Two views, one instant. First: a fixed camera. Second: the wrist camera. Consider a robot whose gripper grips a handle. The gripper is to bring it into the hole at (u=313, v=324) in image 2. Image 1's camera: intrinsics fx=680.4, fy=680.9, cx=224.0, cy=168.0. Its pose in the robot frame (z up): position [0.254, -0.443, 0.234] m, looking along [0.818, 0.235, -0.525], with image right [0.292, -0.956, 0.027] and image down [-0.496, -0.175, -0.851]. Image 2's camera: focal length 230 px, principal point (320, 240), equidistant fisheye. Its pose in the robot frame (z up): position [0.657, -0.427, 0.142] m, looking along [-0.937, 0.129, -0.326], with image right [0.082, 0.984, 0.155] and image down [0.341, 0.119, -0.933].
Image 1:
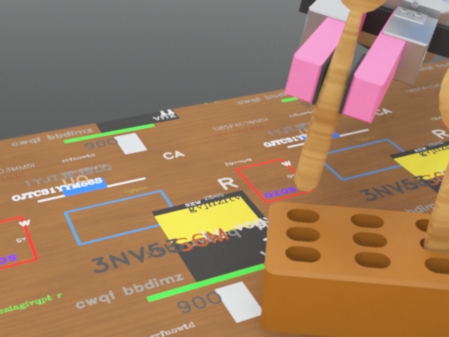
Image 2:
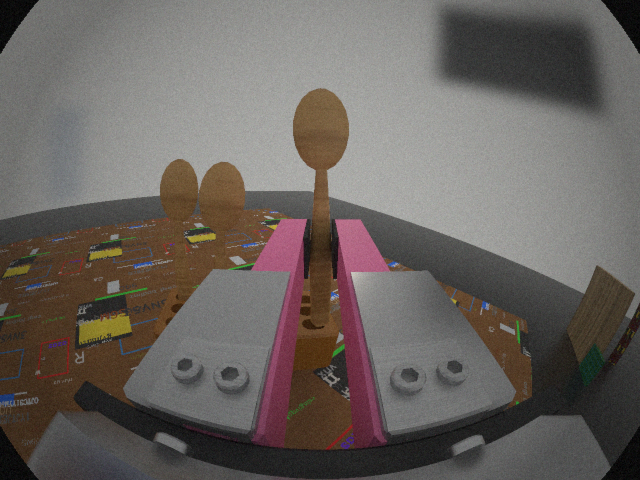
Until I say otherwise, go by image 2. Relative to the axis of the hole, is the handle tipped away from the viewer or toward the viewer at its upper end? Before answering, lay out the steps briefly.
If it were straight, the handle would be seen about 50° from end-on
It's seen about 48° from end-on
Its upper end leans 50 - 48 = 2° toward the viewer, so its leading end points away from the viewer
Final answer: Toward
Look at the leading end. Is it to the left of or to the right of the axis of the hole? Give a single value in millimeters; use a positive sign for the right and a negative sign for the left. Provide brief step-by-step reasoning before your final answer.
Leading end at (320, 324), hole at (313, 324)
Gap along the axis ≈ 9.2 mm
Pushed straight in, it lands at (318, 334)
Its miss has a component of 6.5 px to the right
Scale that way ≈ 1.46 px/mm
Offset = 6.5 / 1.46 = 4.5 mm
Final answer: 4.5
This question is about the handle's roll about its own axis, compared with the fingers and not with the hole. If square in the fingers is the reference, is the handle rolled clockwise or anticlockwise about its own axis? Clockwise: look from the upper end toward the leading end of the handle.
Anticlockwise
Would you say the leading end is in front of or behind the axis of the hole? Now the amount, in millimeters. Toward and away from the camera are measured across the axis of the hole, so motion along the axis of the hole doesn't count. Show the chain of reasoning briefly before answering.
Image 2: leading end at (320, 324), hole at (313, 324)
Image 1: leading end at (304, 188), hole at (303, 215)
Let g be the gap along the axis, d the offset away from image 2's camera, and s the offset to the right in image 2
s ≈ 4.5 mm
In image 2 it looks 0.7 mm out along the axis: 0.77 g + 0.64 d - 0.01 s = 0.7
In image 1 it looks 13.8 mm out along the axis: 0.82 g - 0.54 d + 0.19 s = 13.8
Solving: g = 9.2 mm, d = -9.9 mm
Final answer: 9.9 mm in front
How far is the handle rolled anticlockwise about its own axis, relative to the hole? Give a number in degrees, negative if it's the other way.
-3
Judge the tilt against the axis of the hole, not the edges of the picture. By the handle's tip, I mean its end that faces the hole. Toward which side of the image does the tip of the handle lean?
Right
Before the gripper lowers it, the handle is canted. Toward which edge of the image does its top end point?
Left
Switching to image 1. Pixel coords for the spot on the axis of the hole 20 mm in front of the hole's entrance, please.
(306, 182)
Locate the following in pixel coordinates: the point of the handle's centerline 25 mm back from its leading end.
(316, 146)
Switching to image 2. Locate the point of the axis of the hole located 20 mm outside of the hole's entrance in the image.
(317, 301)
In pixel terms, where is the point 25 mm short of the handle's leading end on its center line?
(320, 292)
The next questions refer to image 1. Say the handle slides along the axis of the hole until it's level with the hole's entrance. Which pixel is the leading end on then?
(302, 203)
